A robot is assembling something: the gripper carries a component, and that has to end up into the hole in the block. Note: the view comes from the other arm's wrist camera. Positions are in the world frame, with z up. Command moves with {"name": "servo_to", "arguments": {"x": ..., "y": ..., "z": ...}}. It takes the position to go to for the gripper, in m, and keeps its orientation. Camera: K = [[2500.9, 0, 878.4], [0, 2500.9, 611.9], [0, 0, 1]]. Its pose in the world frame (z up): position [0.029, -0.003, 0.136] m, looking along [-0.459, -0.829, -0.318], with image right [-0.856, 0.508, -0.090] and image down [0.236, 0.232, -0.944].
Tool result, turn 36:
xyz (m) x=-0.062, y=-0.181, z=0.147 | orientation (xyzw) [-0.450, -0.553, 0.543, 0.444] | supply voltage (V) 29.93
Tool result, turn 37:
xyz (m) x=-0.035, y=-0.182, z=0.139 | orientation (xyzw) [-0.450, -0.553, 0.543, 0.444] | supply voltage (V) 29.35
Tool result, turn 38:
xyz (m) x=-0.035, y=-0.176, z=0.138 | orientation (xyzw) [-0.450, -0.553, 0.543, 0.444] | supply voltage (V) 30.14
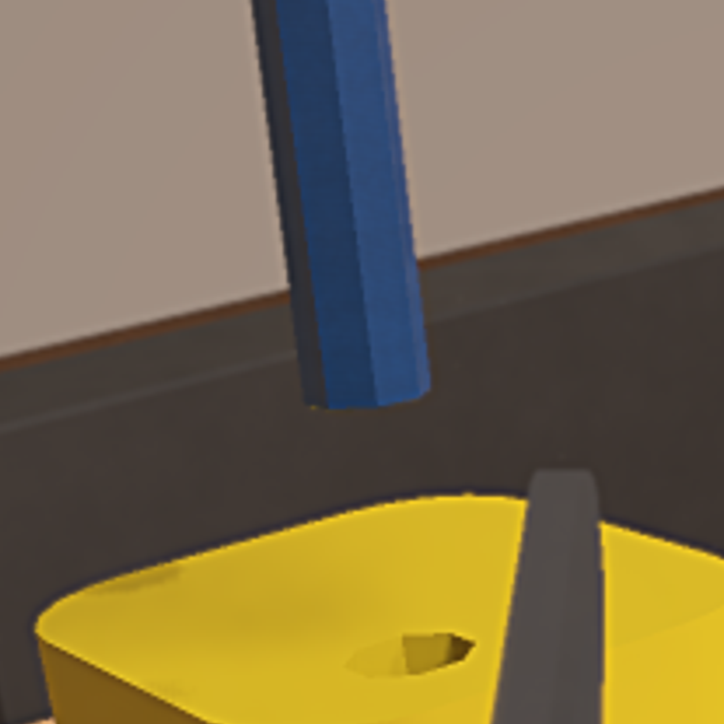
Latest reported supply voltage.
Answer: 30.14 V
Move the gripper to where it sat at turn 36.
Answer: {"name": "servo_to", "arguments": {"x": -0.062, "y": -0.181, "z": 0.147}}
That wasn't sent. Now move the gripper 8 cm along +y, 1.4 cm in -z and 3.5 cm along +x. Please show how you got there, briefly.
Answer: Now at x=-0.035, y=-0.176, z=0.138
Move by x=0.035, y=0.080, z=-0.014
x: -0.035 + 0.035 = 0.000
y: -0.176 + 0.080 = -0.096
z: 0.138 - 0.014 = 0.124
Answer: {"name": "servo_to", "arguments": {"x": 0.000, "y": -0.096, "z": 0.124}}
